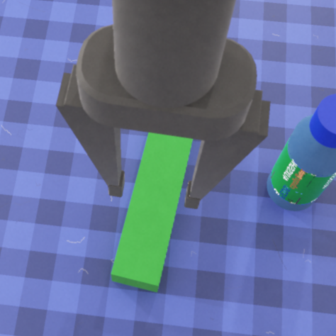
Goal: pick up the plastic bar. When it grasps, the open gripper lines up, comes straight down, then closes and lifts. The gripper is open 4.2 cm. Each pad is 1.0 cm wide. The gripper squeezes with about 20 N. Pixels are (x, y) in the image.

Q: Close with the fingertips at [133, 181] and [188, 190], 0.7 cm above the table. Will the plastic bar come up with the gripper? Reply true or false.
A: true
